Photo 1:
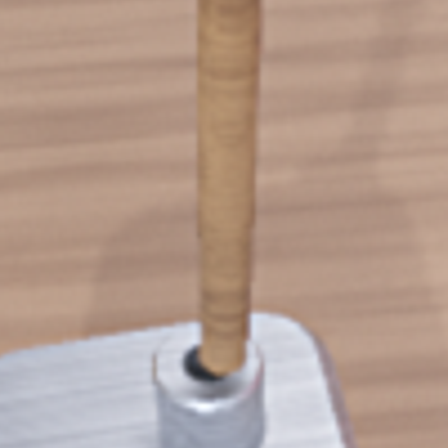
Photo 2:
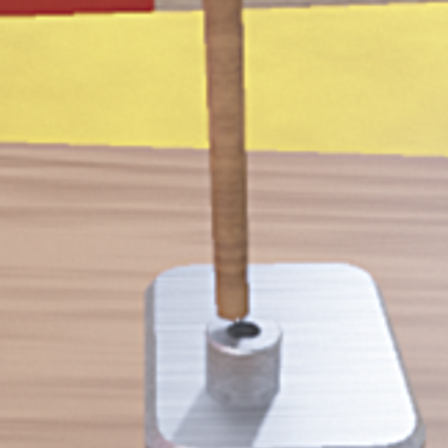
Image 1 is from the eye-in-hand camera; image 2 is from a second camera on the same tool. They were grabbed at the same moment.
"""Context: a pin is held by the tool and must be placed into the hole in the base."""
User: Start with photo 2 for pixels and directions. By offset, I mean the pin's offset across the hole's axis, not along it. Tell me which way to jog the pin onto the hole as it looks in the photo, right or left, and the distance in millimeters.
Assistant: Right, 1.5 millimeters
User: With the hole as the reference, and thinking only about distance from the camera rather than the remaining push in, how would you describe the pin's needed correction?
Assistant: Closer to the camera
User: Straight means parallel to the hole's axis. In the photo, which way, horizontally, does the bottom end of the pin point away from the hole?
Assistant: Right
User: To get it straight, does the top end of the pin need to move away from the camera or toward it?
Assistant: Toward
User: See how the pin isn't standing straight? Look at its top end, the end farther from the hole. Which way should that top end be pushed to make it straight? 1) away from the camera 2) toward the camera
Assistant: 2
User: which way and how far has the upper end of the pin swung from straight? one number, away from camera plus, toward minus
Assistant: +7°
